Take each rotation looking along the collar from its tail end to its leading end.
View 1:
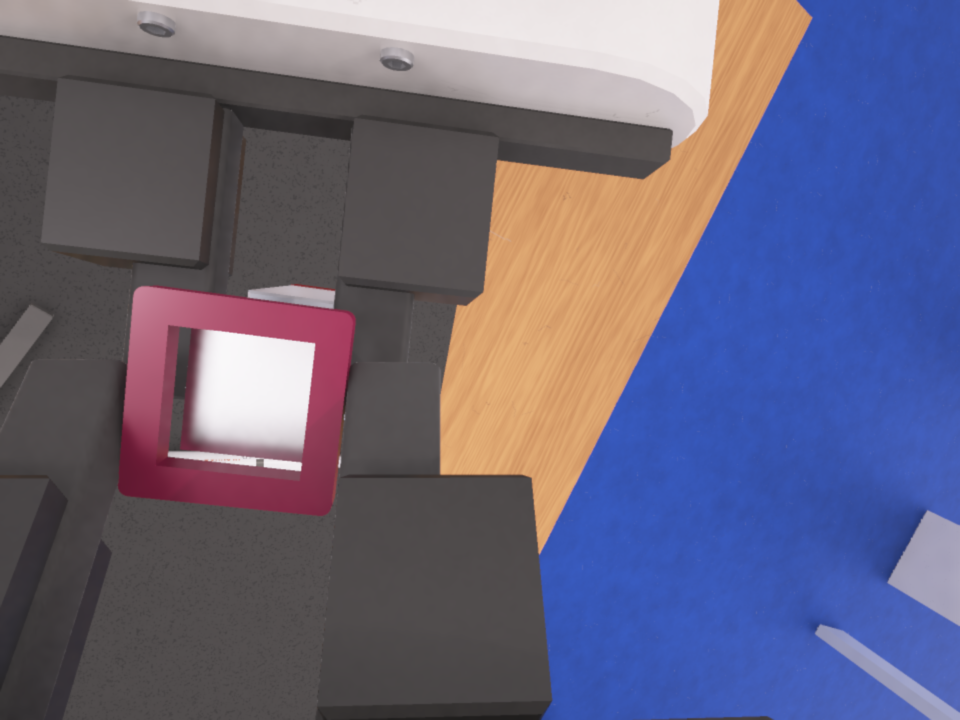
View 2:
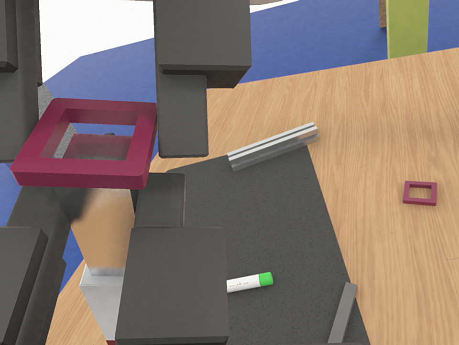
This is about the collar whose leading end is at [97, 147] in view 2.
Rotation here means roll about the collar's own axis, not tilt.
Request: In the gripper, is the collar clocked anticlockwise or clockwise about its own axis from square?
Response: Clockwise
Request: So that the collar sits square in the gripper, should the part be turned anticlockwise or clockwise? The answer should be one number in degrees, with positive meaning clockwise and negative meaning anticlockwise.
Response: -7
